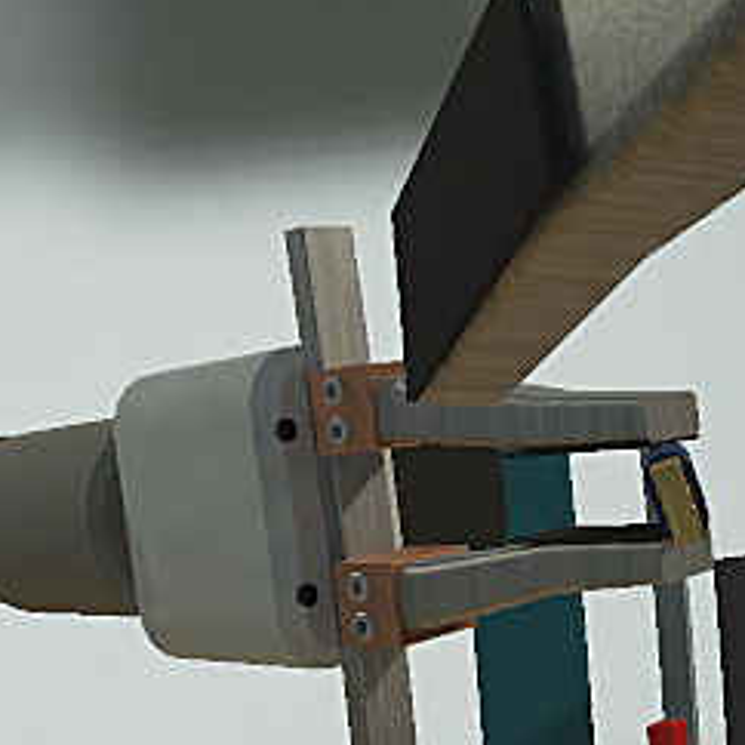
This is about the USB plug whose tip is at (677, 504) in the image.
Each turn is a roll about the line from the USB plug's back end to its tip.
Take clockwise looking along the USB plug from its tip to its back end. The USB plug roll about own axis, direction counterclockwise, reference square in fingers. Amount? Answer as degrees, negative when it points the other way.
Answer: 14
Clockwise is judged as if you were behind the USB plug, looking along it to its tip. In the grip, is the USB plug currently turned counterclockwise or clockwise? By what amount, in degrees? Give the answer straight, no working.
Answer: clockwise, 14°
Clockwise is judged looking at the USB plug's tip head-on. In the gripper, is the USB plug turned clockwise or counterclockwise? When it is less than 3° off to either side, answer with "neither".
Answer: counterclockwise
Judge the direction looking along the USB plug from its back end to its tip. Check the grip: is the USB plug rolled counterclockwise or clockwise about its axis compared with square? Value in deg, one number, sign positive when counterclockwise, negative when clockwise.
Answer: -14
